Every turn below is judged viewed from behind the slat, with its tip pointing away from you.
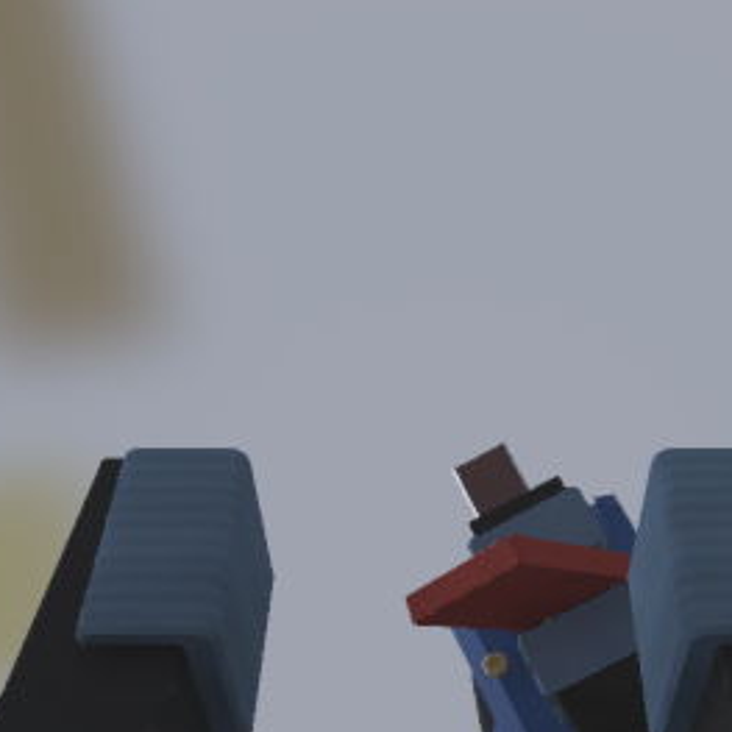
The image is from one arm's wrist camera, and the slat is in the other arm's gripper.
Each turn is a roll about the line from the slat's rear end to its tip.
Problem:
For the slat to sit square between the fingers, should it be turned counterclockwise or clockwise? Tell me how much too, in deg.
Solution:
clockwise, 9.6 degrees

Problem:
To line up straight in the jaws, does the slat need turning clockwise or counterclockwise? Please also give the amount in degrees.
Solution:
clockwise, 9.6 degrees
